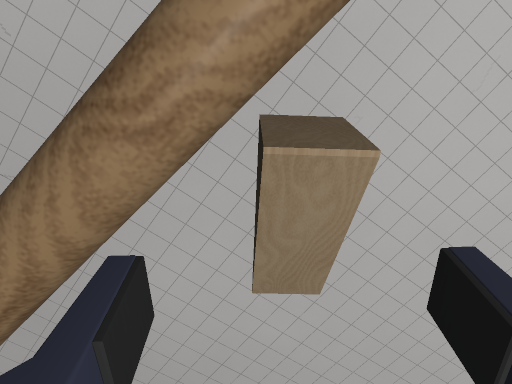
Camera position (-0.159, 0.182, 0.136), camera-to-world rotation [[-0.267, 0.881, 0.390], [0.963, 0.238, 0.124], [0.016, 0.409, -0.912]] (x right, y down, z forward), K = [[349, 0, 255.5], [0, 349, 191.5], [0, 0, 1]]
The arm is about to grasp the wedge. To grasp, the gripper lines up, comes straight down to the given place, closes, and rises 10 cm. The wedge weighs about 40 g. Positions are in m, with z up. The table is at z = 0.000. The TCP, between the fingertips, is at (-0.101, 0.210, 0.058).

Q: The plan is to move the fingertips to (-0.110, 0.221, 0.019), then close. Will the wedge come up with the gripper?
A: Yes
